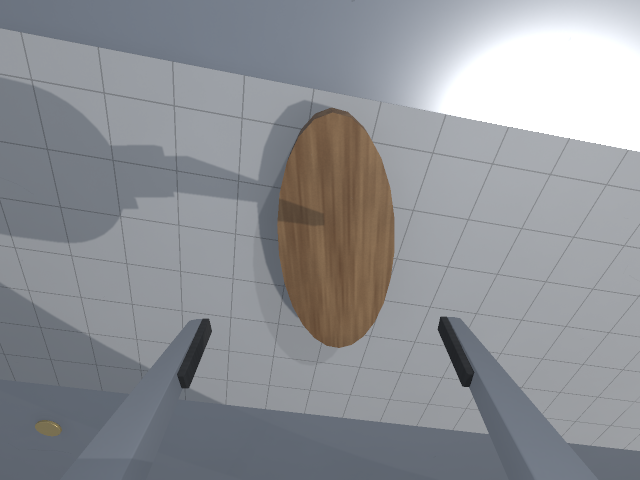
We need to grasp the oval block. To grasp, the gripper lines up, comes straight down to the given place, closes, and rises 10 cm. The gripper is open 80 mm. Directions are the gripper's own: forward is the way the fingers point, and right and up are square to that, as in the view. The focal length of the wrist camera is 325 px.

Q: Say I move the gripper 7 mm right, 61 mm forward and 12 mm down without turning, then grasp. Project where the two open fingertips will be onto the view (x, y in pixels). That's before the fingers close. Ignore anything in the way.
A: (262, 260) and (412, 258)

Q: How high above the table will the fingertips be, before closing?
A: 22 mm

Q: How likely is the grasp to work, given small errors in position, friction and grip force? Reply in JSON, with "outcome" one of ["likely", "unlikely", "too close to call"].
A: {"outcome": "unlikely"}
